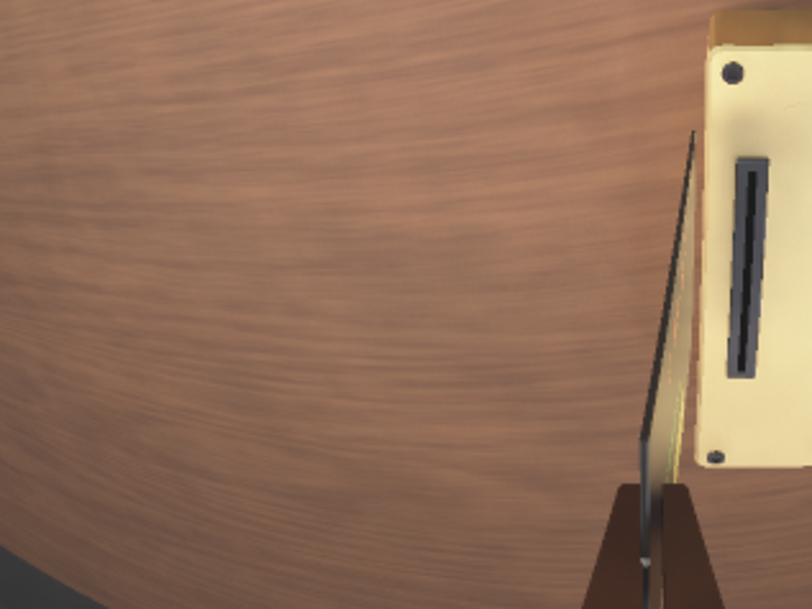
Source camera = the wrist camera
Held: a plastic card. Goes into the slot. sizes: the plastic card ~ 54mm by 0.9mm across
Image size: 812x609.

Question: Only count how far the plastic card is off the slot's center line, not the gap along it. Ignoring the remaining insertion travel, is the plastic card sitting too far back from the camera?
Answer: No.
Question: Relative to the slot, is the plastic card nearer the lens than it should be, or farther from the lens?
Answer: Nearer
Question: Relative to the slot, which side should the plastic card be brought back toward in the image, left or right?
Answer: Right
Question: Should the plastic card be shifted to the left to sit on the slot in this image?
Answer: No
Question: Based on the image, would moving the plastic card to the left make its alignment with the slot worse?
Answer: Yes
